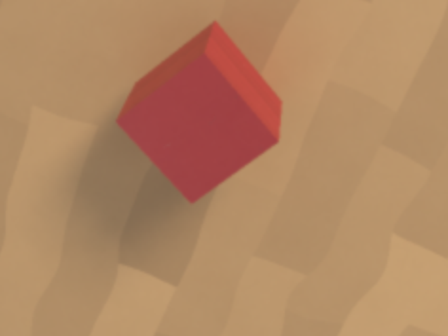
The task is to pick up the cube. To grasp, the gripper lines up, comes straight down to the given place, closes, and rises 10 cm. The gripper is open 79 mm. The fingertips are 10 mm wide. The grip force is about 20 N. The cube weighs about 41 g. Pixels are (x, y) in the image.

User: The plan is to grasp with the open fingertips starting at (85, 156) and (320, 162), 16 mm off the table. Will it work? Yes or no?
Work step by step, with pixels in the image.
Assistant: Way in: clear.
The fingers overlap it by 20 mm from their tips.
They meet a corner or a slope.
That's too steep for friction to hold.
Answer: No
